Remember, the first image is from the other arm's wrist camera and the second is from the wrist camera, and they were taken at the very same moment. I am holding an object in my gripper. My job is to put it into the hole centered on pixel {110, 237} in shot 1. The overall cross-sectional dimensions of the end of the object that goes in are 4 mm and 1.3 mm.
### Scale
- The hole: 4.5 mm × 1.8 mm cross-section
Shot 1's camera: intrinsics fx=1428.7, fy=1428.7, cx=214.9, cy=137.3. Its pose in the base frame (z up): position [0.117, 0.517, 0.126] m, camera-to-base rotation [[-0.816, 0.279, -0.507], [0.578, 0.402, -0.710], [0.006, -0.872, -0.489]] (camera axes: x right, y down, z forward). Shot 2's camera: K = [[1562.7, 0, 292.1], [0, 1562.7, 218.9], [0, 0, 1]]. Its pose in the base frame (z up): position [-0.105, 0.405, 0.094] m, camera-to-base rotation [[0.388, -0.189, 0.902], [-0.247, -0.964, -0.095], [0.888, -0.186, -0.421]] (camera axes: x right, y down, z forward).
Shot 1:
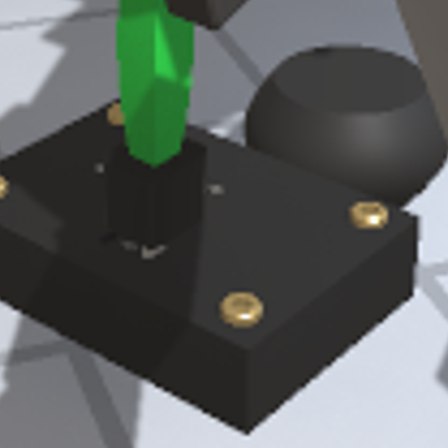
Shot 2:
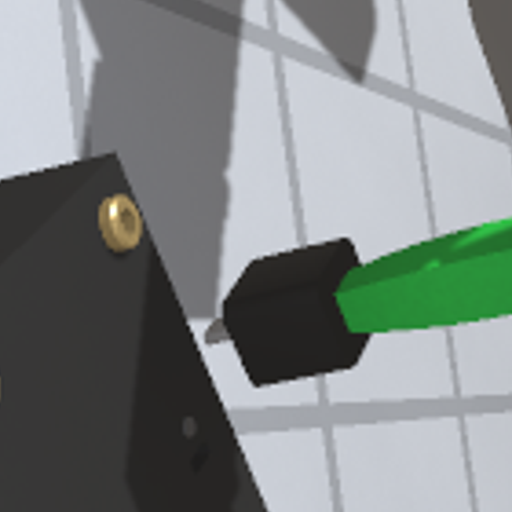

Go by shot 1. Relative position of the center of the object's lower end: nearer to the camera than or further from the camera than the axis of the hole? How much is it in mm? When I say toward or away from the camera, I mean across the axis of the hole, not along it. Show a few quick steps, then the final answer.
Shot 1: leading end at (154, 251), hole at (110, 237)
Shot 2: leading end at (211, 332), hole at (200, 457)
Let g be the gap along the axis, d the offset away from shot 1's camera, and s the offset to the right in shot 1
s ≈ 6.0 mm
In shot 1 it looks -2.1 mm out along the axis: 0.84 g + 0.55 d - 0.01 s = -2.1
In shot 2 it looks -12.1 mm across the axis (down is positive): 0.96 d - 0.29 s = -12.1
Solving: g = 4.6 mm, d = -10.8 mm
Answer: 10.8 mm nearer
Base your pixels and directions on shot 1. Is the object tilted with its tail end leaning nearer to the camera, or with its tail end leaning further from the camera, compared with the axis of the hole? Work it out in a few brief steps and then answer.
If it were straight, the object would be seen about 56° from end-on
It's seen about 54° from end-on
Its tail end leans 56 - 54 = 2° nearer to the camera, so its leading end points further from the camera
Answer: nearer
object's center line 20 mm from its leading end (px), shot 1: (155, 123)
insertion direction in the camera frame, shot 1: [-0.01, 0.87, 0.49]
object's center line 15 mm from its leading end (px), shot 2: (345, 302)
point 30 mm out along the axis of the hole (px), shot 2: (476, 418)
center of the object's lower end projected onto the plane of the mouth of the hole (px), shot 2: (171, 339)
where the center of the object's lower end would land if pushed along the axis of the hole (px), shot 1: (154, 279)
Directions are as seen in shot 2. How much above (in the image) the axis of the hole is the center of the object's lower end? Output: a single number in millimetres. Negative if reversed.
12.2
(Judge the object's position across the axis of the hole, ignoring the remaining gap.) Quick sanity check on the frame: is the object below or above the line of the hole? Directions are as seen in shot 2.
Above
